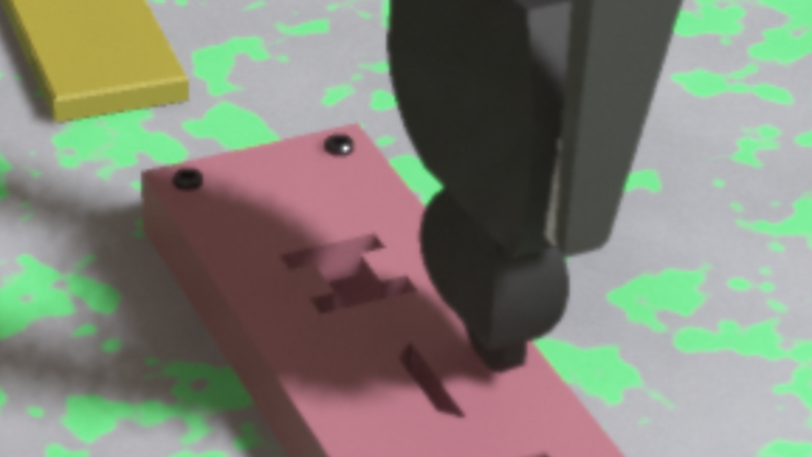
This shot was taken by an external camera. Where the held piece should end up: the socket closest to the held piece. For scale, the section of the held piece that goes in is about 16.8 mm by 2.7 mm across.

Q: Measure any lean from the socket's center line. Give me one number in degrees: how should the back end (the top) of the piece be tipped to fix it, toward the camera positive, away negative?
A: +5°
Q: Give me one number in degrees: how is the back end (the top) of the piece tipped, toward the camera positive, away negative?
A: -5°
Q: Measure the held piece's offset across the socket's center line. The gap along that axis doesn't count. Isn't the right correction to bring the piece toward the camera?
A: Yes
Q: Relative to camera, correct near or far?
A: Near
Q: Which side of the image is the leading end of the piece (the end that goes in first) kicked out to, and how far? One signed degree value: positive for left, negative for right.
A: -2°
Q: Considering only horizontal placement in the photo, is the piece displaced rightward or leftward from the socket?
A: It's displaced rightward.
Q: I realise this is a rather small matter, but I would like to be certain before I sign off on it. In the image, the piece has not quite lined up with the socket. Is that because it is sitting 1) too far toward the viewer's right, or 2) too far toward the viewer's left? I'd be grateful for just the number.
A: 1
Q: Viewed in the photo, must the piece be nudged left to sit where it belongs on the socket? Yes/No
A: Yes
